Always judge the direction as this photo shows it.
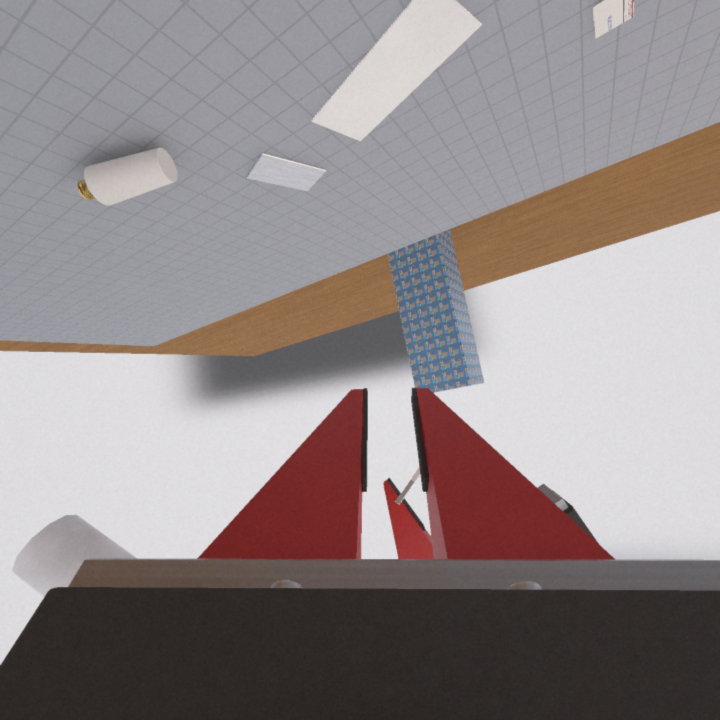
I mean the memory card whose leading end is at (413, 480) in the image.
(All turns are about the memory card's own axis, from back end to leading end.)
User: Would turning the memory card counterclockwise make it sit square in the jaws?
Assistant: No
